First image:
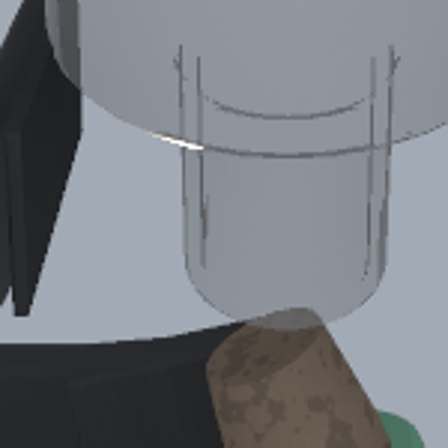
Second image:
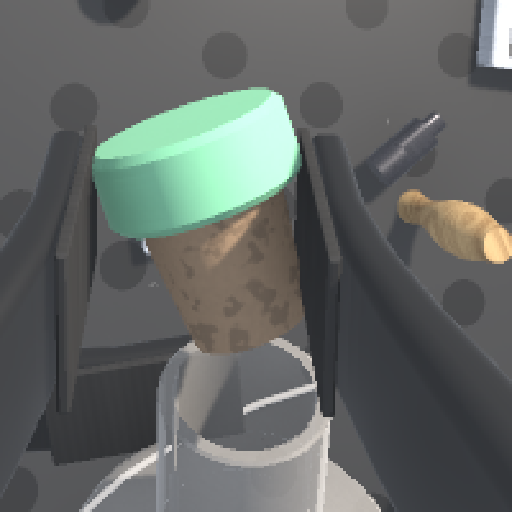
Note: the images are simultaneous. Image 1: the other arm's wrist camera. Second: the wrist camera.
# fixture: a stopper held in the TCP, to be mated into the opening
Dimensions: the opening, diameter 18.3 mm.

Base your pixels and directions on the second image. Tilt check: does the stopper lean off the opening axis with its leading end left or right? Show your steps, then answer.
Leading end at (251, 324)
20 mm back along its center line: (197, 166)
If it were straight, that would be at (258, 183)
The difference has a component of 63.3 px left
At about 8.52 px/mm, that's 63.3 / 8.52 = 7.4 mm
Its rear end leans asin(7.4 / 20) = 22° that way, so its leading end points right
Answer: right
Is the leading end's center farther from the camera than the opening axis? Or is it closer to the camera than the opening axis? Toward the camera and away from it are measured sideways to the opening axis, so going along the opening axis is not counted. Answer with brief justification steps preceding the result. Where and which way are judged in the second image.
The second image: leading end at (251, 324), opening at (244, 391)
The first image: leading end at (263, 345), opening at (285, 253)
Let g be the gap along the axis, d the offset away from the second image's camera, and s the offset to the right in the second image
s ≈ 0.4 mm
In the second image it looks 7.3 mm out along the axis: 0.71 g + 0.71 d = 7.3
In the first image it looks -2.4 mm across the axis (right is positive): 0.98 d - 0.21 s = -2.4
Solving: g = 12.6 mm, d = -2.4 mm
Answer: closer
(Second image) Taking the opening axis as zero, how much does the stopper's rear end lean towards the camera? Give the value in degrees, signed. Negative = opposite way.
-20
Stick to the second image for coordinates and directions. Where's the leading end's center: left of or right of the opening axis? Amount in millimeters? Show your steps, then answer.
Leading end at (251, 324), opening at (244, 391)
Gap along the axis ≈ 12.8 mm
Pushed straight in, it lands at (246, 406)
Its miss has a component of 2.9 px right
Scale that way ≈ 7.98 px/mm
Offset = 2.9 / 7.98 = 0.4 mm
Answer: 0.4 mm right
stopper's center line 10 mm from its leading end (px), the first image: (297, 427)
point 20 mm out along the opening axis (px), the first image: (285, 393)
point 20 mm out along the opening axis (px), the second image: (251, 261)
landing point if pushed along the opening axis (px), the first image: (263, 254)
